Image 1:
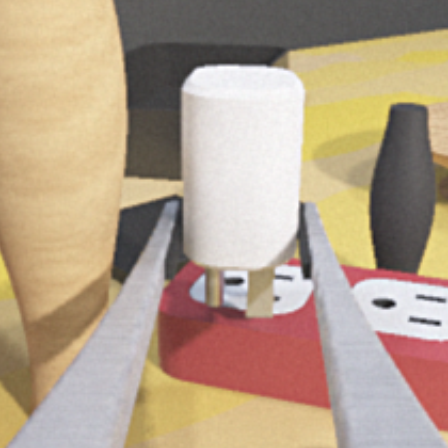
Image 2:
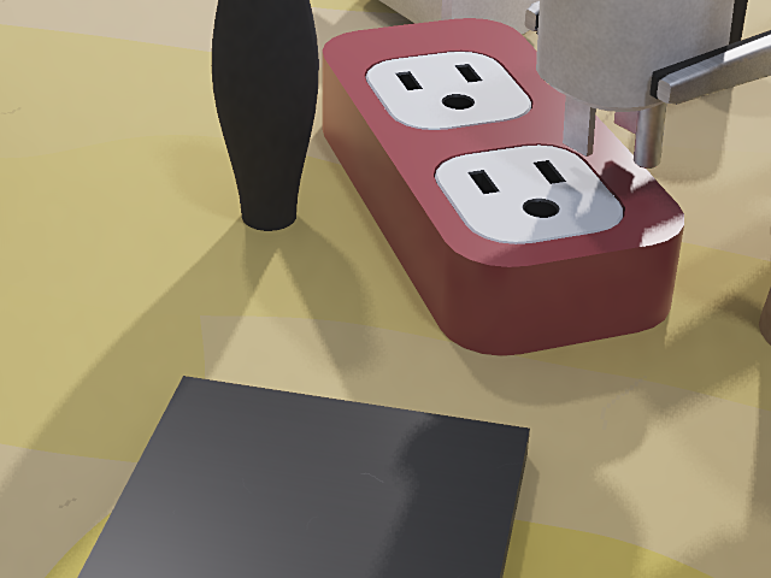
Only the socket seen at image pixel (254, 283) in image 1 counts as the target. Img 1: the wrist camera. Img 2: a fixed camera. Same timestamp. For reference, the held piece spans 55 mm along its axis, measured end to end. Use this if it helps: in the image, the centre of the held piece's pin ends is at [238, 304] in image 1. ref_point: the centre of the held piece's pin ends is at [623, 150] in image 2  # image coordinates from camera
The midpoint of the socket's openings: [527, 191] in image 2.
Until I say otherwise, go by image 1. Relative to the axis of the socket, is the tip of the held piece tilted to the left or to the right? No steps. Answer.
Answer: Left
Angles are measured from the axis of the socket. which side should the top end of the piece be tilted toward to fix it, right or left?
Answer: left
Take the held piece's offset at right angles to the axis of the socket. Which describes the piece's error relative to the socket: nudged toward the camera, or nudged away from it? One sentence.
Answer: It's nudged toward the camera.
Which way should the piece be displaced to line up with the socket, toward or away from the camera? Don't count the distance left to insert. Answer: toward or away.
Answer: away
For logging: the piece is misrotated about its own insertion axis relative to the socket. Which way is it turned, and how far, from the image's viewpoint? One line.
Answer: counterclockwise 18 degrees
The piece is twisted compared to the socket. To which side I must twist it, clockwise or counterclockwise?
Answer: Clockwise
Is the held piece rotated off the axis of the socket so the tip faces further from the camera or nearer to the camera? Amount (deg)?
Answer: 1° nearer
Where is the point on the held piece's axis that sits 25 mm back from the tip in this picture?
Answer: [240, 207]
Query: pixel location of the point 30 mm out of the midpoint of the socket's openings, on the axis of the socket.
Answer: [254, 177]
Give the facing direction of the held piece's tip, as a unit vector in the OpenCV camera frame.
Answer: [-0.03, 0.94, 0.34]
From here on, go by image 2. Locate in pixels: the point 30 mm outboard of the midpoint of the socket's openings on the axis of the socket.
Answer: [541, 34]
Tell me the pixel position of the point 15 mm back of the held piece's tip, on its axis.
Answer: [630, 74]
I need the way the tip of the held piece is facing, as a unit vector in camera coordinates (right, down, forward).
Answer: [0.01, 0.83, 0.56]
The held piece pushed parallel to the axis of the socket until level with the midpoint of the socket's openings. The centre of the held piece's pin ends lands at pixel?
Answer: [620, 169]
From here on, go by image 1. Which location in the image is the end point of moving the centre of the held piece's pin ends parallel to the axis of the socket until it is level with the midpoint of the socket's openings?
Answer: [238, 318]
